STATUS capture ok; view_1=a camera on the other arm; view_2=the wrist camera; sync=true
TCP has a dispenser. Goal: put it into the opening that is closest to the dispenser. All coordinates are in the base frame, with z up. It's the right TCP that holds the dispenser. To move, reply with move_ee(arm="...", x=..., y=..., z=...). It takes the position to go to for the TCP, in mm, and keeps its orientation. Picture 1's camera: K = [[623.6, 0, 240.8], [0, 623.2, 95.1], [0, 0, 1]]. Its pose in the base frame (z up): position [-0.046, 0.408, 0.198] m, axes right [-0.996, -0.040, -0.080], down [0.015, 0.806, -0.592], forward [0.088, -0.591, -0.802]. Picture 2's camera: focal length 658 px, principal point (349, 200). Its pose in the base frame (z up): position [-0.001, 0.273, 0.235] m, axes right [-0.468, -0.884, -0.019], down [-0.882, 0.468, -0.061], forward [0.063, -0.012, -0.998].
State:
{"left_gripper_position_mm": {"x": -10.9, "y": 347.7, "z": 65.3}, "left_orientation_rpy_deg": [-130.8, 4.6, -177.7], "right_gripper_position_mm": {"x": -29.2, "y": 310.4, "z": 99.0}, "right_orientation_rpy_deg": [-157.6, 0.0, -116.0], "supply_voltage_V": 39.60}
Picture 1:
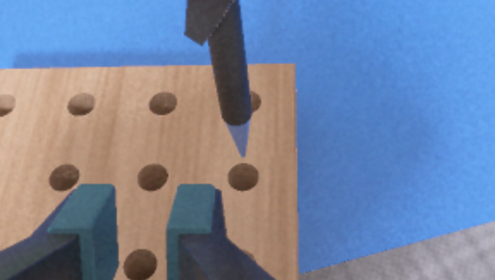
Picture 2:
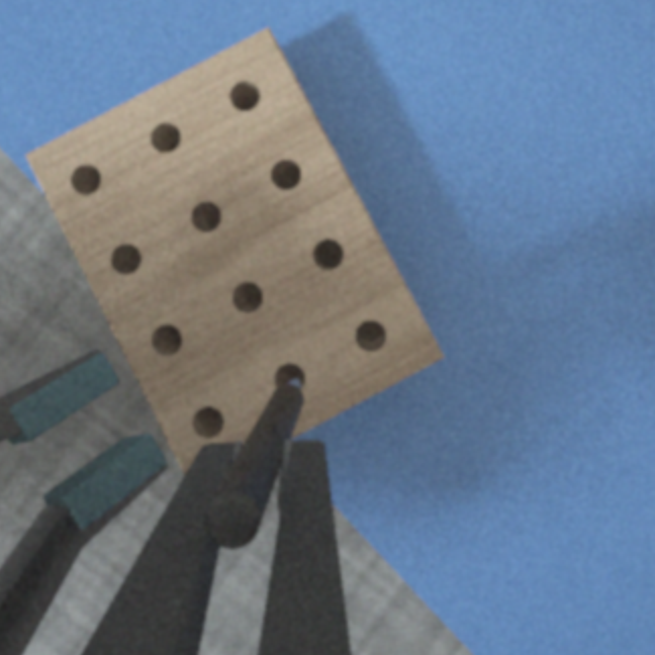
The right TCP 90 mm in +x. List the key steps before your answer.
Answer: Now at {"x": -29.2, "y": 310.4, "z": 99.0}
Move by {"x": 90.0, "y": 0.0, "z": 0.0}
x: -29.2 + 90.0 = 60.8
y: 310.4 + 0.0 = 310.4
z: 99.0 + 0.0 = 99.0
Answer: move_ee(arm="right", x=60.8, y=310.4, z=99.0)
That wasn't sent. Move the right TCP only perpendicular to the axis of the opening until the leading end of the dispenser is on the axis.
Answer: move_ee(arm="right", x=-28.7, y=313.4, z=99.0)
